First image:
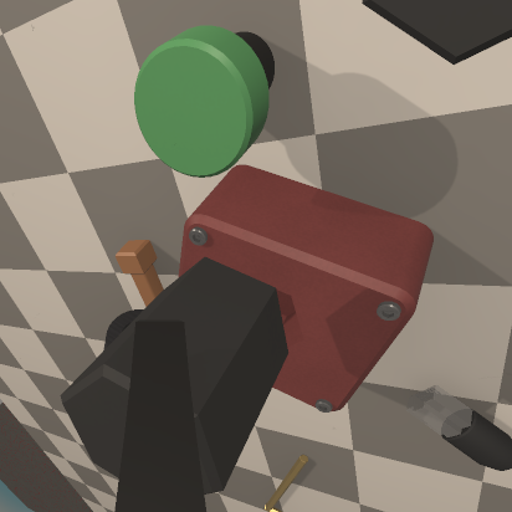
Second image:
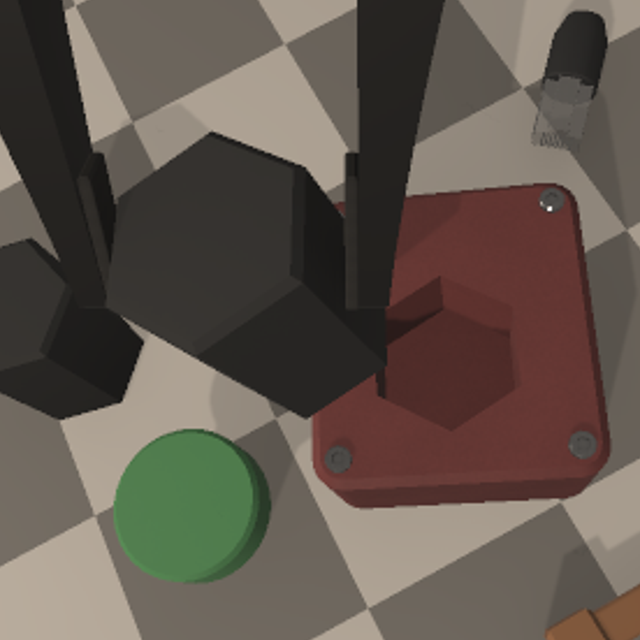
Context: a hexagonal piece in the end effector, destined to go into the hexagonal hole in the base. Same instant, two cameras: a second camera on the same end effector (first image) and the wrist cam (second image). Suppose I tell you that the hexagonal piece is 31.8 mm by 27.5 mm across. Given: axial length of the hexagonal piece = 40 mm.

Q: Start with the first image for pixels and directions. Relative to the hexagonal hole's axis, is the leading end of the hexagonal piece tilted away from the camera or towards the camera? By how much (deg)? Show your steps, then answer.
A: Leading end at (224, 318)
10 mm back along its center line: (206, 343)
If it were straight, that would be at (205, 348)
The difference has a component of 4.7 px towards the camera
At about 2.79 px/mm, that's 4.7 / 2.79 = 1.7 mm
Its rear end leans asin(1.7 / 10) = 10° that way, so its leading end points away from the camera
So: Away, 10°
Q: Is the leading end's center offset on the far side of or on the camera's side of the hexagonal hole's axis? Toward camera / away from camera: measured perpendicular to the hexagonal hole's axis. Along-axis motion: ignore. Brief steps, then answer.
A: The first image: leading end at (224, 318), hexagonal hole at (251, 317)
The second image: leading end at (310, 329), hexagonal hole at (445, 350)
Let g be the gap along the axis, d the offset away from the first image's camera, and s the offset to the right in the first image
s ≈ -5.9 mm
In the first image it looks 3.2 mm out along the axis: 0.74 g + 0.67 d + 0.02 s = 3.2
In the second image it looks -22.3 mm across the axis (right is positive): 0.97 d + 0.22 s = -22.3
Solving: g = 24.1 mm, d = -21.7 mm
So: Camera's side
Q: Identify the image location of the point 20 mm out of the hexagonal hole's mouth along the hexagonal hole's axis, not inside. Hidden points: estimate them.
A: (224, 365)
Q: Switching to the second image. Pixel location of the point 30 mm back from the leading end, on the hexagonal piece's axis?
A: (233, 262)
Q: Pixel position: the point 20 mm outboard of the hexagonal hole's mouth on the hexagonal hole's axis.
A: (441, 316)
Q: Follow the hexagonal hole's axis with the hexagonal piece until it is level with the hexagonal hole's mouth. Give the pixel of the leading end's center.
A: (333, 369)
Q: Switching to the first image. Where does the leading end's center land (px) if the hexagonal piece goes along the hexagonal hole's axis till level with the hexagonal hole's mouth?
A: (262, 257)
